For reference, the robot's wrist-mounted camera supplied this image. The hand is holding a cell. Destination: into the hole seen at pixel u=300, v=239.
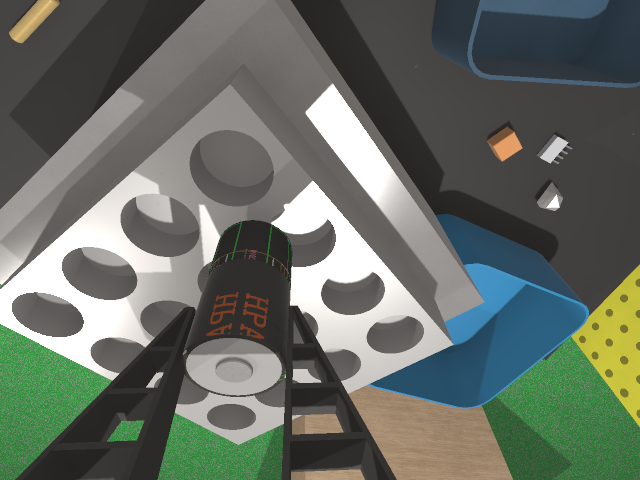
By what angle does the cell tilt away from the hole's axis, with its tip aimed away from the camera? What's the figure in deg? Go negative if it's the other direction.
-1
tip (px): [255, 250]
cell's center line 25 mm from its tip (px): [248, 289]
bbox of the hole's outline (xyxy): [263, 208, 336, 267]
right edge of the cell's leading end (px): [292, 253]
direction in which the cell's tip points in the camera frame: [-0.04, -0.59, 0.81]
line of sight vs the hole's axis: 35°
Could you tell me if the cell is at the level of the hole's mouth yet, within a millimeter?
no
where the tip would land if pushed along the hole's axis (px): [257, 238]
